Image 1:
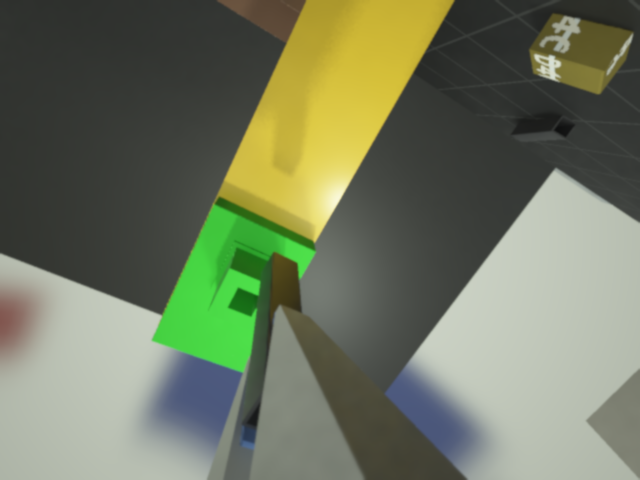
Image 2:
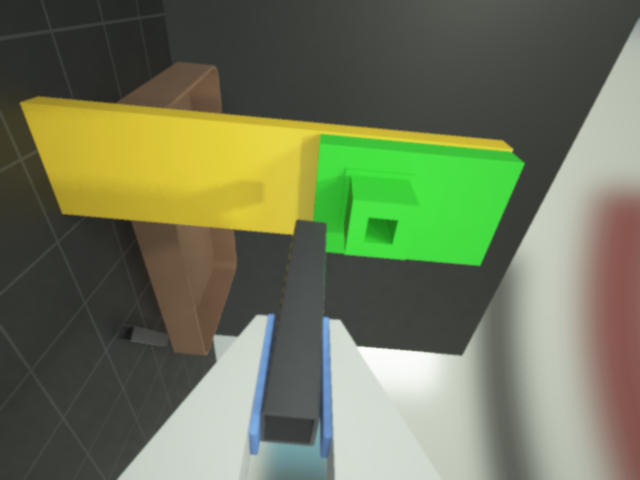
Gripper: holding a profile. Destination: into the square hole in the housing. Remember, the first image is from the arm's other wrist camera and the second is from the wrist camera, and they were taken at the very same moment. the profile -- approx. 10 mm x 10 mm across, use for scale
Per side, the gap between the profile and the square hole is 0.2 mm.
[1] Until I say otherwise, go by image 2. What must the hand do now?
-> Move the profile 24 mm right and 7 mm farther from the camera. Then push it straight in.
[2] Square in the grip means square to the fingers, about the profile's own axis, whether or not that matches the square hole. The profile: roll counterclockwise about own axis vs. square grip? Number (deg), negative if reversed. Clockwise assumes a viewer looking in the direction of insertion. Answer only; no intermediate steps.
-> -1
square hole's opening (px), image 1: (244, 302)
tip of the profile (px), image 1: (279, 268)
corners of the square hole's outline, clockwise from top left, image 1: (238, 287), (262, 297), (251, 317), (227, 307)
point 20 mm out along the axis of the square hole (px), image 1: (238, 333)
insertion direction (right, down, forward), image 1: [-0.10, -0.37, 0.92]
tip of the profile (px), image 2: (310, 234)
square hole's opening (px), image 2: (380, 231)
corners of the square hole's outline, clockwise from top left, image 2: (368, 217), (398, 220), (392, 244), (363, 242)
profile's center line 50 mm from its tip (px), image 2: (295, 369)
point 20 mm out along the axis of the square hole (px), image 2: (387, 266)
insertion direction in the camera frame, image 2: [0.04, -0.56, 0.83]
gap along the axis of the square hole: 11 mm
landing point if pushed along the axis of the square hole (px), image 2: (311, 216)
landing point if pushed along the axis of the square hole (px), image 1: (279, 255)
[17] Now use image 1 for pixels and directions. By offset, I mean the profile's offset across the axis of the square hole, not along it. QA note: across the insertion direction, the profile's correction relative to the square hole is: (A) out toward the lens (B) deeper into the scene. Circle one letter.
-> B
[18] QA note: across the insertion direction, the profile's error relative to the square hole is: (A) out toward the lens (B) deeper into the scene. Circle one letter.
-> A
